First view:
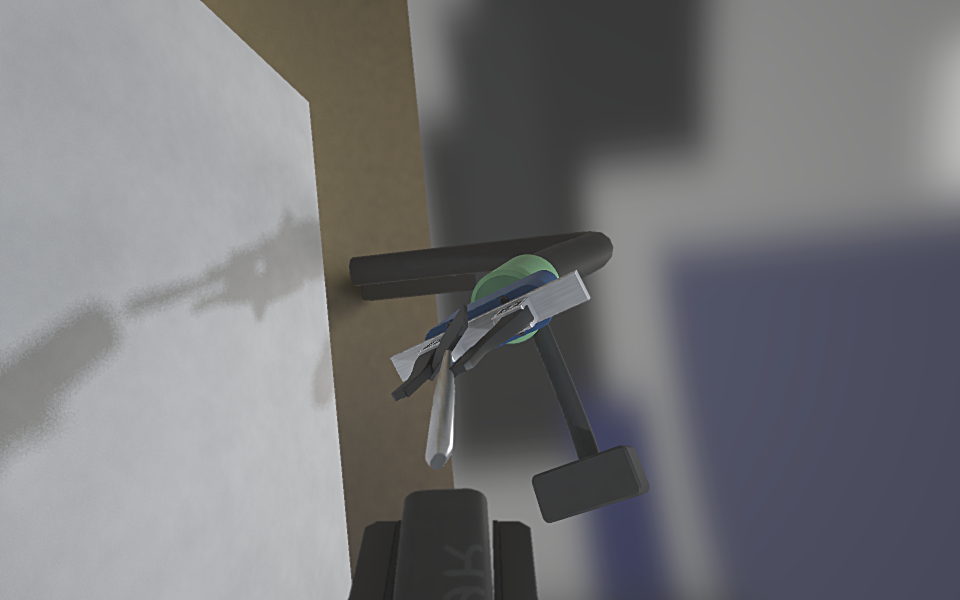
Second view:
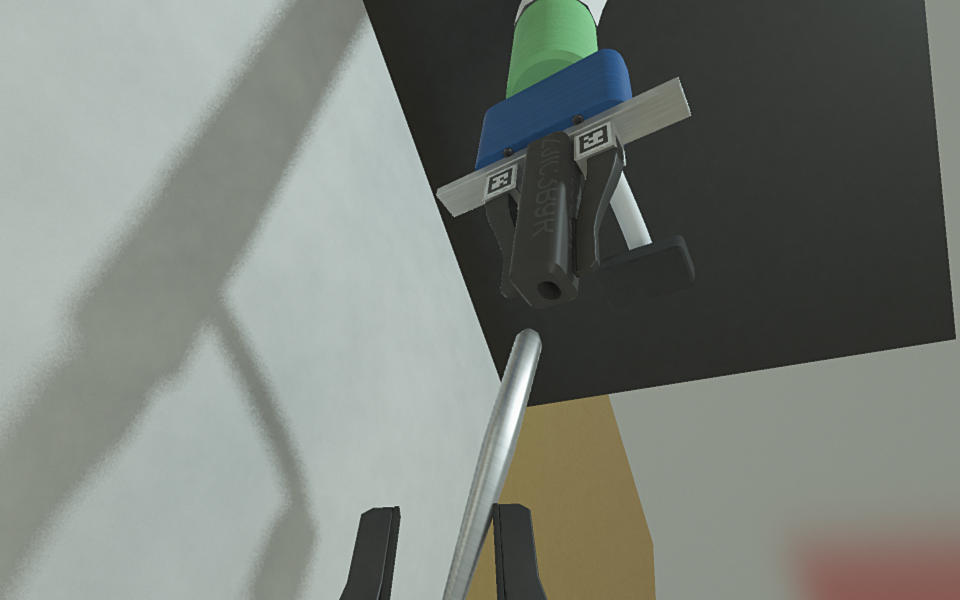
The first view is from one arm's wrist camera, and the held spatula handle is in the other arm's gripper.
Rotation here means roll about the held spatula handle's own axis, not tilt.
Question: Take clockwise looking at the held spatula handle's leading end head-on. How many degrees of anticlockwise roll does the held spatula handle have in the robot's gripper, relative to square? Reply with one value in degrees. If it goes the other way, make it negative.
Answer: 28

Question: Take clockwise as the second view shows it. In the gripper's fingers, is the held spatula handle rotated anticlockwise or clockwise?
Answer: clockwise

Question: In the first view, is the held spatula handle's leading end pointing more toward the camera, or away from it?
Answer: toward

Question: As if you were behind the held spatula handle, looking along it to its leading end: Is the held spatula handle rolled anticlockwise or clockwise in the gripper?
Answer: clockwise

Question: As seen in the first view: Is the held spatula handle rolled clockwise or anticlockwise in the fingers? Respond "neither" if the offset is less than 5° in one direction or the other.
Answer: anticlockwise
